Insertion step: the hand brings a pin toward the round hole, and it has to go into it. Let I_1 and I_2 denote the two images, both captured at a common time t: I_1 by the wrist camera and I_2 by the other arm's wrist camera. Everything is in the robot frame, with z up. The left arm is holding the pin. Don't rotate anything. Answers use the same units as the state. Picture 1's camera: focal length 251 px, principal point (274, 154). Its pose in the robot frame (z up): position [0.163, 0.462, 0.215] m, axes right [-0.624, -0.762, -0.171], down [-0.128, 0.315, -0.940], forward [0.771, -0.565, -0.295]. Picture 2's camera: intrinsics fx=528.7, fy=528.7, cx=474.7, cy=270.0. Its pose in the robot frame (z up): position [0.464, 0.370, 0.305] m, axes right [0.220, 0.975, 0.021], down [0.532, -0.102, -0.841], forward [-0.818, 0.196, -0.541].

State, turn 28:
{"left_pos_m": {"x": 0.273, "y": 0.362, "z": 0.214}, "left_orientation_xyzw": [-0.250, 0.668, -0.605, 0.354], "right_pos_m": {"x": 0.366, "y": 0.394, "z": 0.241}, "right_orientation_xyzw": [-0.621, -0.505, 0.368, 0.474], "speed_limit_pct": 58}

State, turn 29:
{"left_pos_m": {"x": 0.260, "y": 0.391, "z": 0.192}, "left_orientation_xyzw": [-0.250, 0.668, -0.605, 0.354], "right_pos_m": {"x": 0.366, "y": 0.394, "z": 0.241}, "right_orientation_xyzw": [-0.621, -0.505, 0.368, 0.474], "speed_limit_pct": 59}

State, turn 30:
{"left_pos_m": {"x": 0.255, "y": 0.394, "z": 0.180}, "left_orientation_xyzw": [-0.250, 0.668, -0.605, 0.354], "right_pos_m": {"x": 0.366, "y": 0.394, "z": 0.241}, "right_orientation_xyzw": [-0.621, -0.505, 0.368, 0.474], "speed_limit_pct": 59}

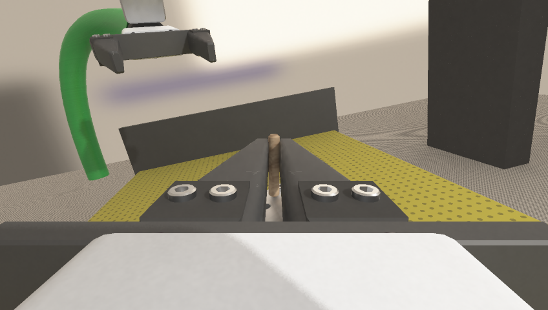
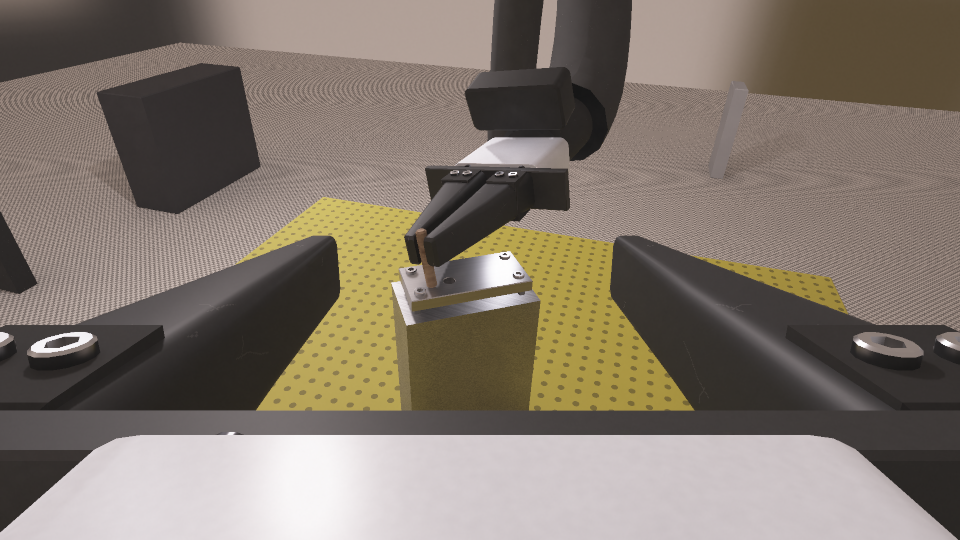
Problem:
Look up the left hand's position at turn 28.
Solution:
{"x": 0.273, "y": 0.362, "z": 0.214}
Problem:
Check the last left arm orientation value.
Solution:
[-0.250, 0.668, -0.605, 0.354]
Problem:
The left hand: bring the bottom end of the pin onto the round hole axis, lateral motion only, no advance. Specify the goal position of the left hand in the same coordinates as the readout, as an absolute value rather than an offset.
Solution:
{"x": 0.251, "y": 0.403, "z": 0.180}
